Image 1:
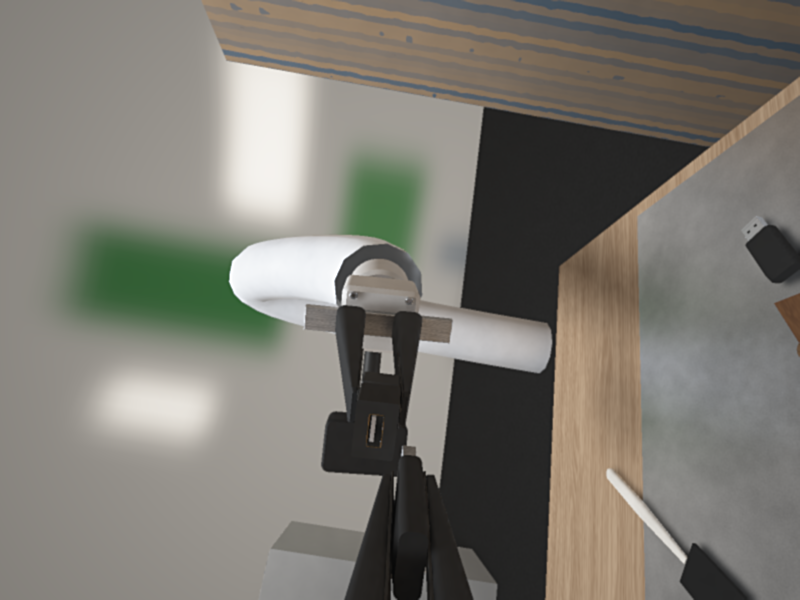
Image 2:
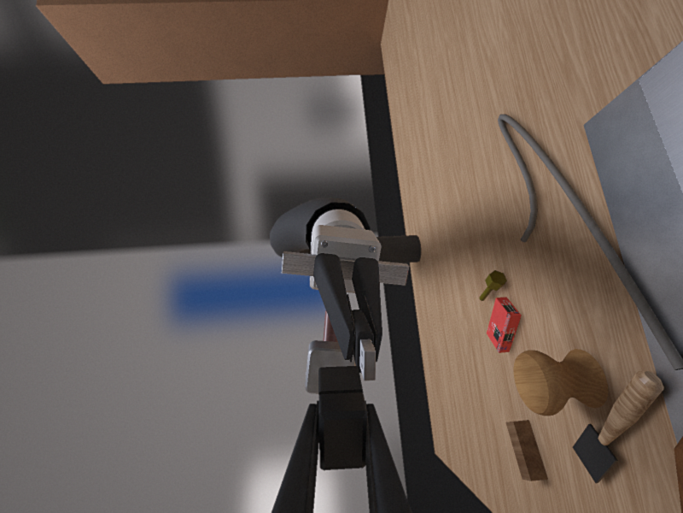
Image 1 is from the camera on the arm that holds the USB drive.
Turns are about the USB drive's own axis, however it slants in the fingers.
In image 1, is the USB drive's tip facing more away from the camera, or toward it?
Away
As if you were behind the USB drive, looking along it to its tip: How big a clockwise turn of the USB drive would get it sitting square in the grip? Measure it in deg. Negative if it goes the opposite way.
-7
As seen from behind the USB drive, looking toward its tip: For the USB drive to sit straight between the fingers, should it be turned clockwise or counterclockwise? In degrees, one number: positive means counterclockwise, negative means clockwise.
7
